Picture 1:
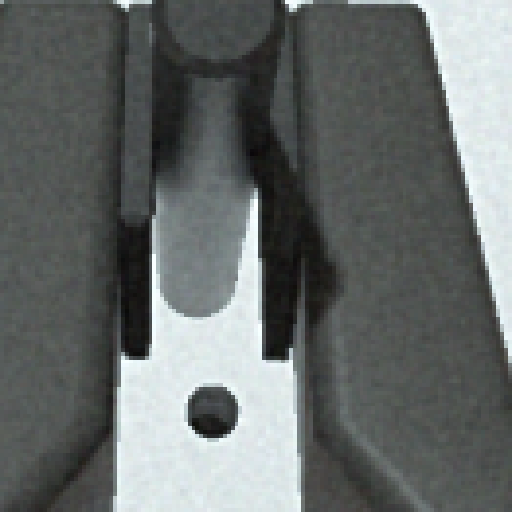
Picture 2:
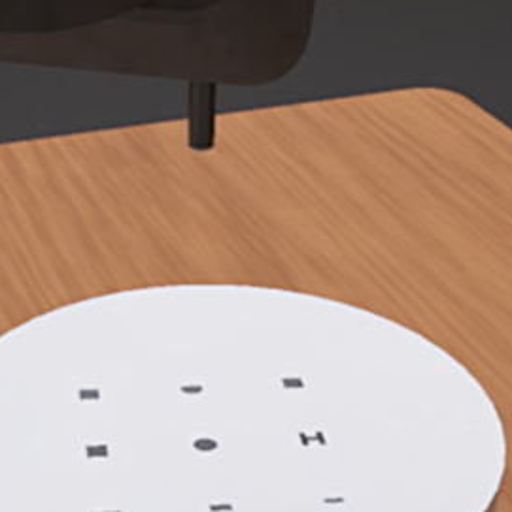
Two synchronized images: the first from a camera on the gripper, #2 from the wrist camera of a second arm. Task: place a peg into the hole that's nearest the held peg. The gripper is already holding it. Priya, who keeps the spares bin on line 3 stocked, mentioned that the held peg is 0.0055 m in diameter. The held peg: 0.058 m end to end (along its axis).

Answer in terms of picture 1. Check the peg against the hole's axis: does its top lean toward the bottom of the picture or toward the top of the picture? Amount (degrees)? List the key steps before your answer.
Tip at (197, 280)
50 mm back along its center line: (214, 70)
If it were straight, that would be at (214, 70)
The difference has a component of 0.0 px toward the top of the picture
At about 21.58 px/mm, that's 0.0 / 21.58 = 0.0 mm
Its top leans asin(0.0 / 50) = 0° that way
Answer: 0°

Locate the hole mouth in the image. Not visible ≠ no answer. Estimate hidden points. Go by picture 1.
(212, 411)

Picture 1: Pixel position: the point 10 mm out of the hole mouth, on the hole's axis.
(214, 399)

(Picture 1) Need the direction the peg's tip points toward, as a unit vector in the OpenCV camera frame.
[0.03, 0.30, 0.95]

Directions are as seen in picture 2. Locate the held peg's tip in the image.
(201, 147)

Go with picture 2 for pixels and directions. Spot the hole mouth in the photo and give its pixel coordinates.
(205, 444)

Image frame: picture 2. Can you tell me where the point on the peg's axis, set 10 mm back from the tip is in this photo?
(202, 100)

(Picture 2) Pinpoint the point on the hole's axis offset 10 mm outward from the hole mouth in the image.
(206, 408)

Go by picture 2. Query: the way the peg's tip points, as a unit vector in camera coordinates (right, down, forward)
[-0.01, 0.83, 0.56]

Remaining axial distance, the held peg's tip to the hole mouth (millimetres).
73.1 mm

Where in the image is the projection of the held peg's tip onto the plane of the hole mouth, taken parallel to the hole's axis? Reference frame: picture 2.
(194, 442)

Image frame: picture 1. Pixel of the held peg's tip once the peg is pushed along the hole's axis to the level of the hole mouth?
(186, 407)
